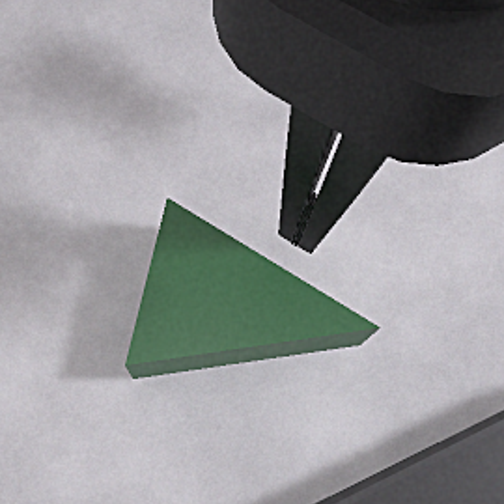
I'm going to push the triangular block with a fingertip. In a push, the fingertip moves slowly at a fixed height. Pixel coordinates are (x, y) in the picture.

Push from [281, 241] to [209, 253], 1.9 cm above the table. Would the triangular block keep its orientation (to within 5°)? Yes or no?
No

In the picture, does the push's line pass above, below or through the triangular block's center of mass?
Above it

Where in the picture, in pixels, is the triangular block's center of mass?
[222, 305]

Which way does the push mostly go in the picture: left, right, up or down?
left
